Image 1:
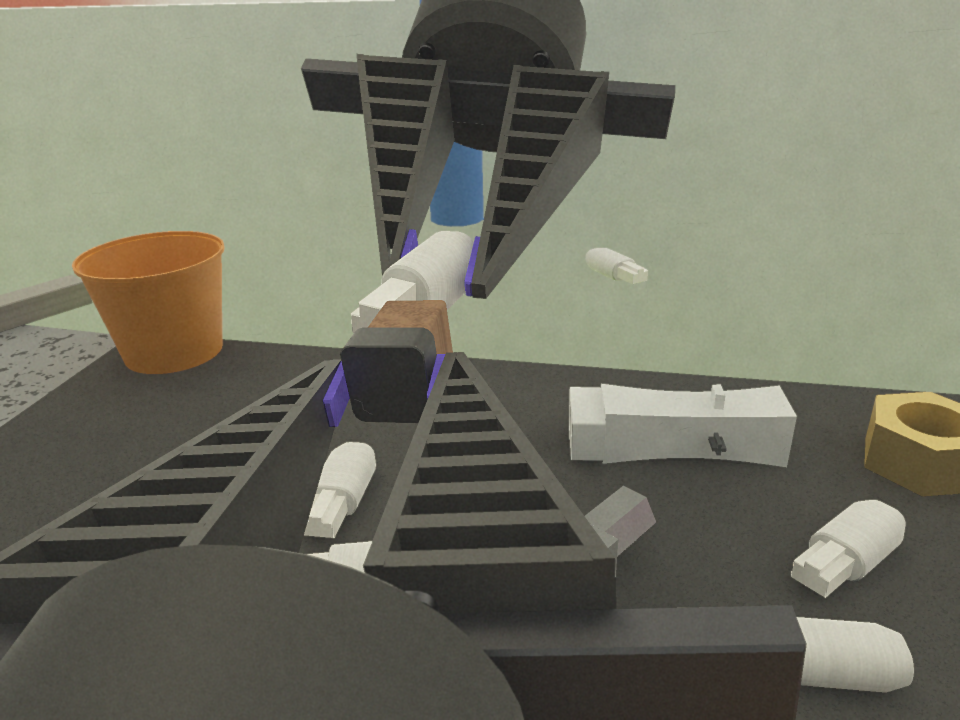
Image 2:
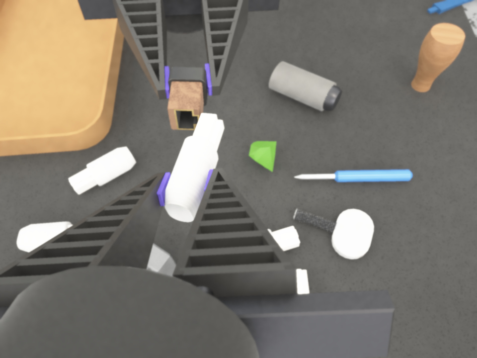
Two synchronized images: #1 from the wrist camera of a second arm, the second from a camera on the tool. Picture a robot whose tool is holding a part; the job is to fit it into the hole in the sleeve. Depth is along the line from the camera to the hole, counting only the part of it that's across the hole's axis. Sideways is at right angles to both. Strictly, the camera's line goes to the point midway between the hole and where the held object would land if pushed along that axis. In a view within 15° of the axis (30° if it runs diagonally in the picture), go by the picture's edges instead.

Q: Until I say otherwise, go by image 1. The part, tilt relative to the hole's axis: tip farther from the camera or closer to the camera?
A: farther

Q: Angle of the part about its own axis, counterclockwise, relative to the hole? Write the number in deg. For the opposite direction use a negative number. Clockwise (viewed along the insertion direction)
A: 9

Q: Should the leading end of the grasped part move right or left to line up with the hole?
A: right

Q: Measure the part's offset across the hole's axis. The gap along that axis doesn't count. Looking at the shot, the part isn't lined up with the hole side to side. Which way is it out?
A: Left

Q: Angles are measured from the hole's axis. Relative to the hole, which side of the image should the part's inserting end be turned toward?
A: Right

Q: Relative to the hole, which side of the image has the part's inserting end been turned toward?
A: Left

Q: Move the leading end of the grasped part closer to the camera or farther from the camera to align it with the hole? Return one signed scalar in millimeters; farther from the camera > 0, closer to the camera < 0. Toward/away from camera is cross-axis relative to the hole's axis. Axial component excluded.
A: -7

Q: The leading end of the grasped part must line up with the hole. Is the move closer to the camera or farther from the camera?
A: closer
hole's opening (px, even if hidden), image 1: (419, 329)
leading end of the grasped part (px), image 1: (371, 328)
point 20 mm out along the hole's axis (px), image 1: (441, 291)
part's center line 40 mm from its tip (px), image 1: (450, 263)
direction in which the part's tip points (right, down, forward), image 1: [-0.41, 0.47, -0.78]
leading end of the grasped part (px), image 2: (211, 122)
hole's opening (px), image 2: (185, 119)
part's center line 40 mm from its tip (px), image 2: (183, 200)
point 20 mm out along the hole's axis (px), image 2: (180, 156)
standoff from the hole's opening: 1 mm
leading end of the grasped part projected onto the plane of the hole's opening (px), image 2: (211, 121)
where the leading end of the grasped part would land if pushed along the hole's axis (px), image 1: (370, 330)
